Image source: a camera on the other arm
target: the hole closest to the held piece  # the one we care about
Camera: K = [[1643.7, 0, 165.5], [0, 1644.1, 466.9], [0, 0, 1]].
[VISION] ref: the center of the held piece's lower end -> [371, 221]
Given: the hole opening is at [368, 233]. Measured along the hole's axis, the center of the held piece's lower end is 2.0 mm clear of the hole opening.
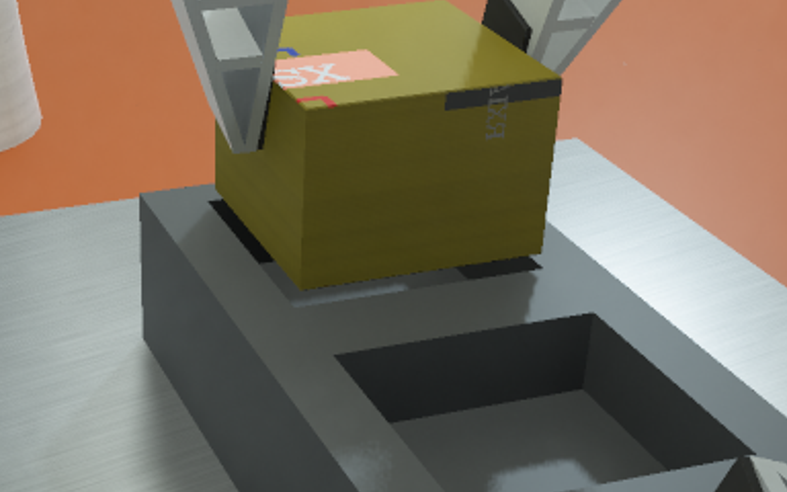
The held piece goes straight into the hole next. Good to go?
Yes. It's lined up and straight, so slide it straight in.
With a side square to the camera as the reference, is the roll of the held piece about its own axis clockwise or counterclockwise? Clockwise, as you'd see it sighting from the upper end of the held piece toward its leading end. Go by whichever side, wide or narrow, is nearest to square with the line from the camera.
Counterclockwise
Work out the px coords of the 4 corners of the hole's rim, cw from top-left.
[207, 201], [431, 170], [543, 268], [294, 307]
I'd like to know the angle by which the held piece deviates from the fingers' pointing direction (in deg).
17.1°
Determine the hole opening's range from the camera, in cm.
26.2 cm
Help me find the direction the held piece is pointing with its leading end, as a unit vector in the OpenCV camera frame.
[0.01, 0.84, 0.54]
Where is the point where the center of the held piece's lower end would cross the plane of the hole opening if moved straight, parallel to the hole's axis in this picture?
[370, 233]
